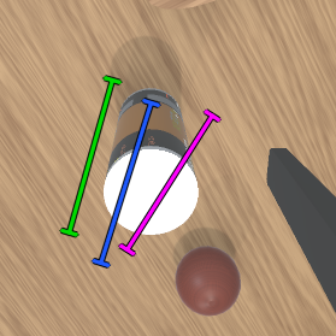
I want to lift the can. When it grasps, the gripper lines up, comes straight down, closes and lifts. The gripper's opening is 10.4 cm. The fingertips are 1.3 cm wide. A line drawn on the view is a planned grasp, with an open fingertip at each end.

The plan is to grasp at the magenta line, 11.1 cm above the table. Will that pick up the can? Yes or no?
Yes
